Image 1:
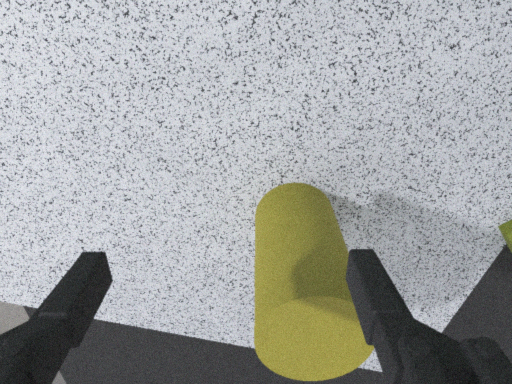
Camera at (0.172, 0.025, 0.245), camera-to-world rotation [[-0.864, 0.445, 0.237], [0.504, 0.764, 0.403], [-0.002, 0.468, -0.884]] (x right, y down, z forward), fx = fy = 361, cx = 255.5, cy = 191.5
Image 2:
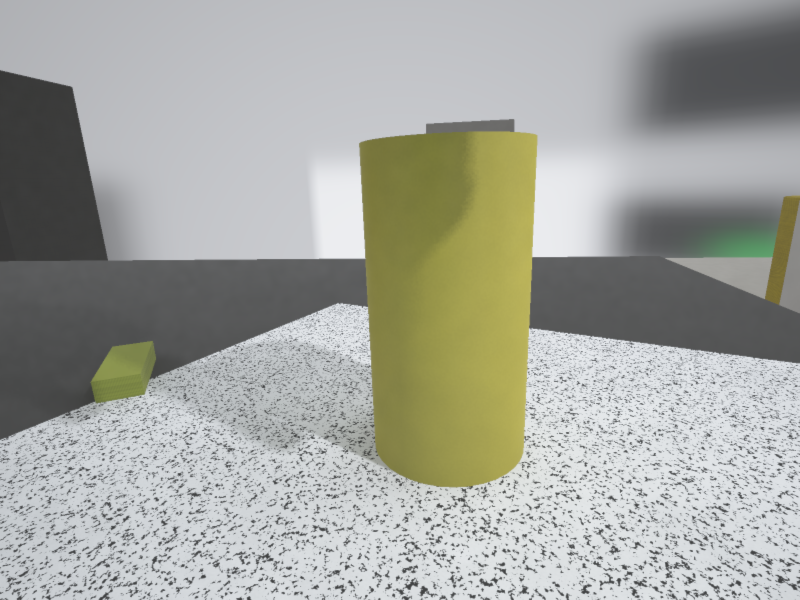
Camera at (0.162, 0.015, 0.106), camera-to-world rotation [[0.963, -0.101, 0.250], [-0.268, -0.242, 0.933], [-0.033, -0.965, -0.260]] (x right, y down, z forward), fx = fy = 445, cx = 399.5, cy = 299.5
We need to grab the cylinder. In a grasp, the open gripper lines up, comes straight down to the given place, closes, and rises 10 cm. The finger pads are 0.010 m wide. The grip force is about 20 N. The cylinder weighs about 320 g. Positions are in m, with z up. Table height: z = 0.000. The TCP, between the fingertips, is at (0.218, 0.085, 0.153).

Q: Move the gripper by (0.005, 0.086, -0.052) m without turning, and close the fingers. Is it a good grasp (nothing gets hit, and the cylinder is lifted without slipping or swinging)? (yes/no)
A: yes

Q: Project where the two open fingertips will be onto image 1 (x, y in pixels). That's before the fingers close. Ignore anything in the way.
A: (241, 315) and (380, 314)

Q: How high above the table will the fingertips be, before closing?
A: 0.101 m

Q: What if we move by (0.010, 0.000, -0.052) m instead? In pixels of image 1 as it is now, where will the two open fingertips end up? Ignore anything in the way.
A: (134, 201) and (301, 199)

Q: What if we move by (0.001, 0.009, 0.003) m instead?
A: (123, 291) and (358, 289)

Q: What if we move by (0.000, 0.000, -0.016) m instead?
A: (126, 237) and (337, 235)

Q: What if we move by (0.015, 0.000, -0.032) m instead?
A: (109, 230) and (295, 228)
